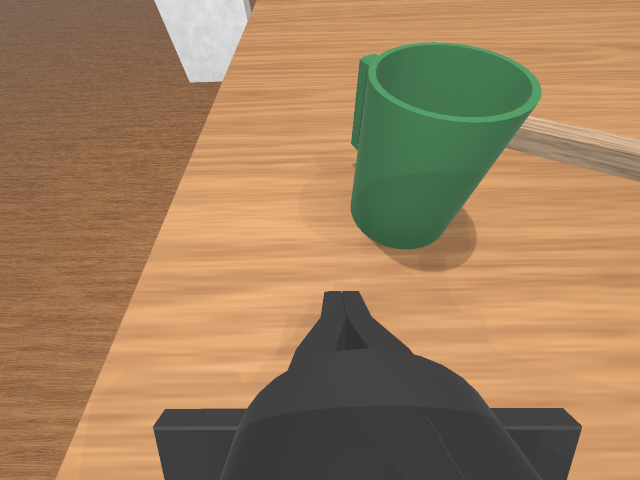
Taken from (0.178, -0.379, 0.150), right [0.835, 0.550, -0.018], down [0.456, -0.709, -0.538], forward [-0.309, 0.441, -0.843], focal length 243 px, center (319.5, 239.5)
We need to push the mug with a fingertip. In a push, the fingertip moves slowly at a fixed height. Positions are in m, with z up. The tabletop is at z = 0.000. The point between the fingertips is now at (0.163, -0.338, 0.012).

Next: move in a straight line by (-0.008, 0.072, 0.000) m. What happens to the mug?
It slides along with almost no turn.

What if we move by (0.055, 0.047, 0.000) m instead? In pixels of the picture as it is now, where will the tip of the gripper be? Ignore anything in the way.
(463, 291)

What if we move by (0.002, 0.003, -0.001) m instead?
(348, 305)

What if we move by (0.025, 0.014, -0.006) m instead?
(389, 314)

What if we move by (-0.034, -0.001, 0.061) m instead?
(276, 217)
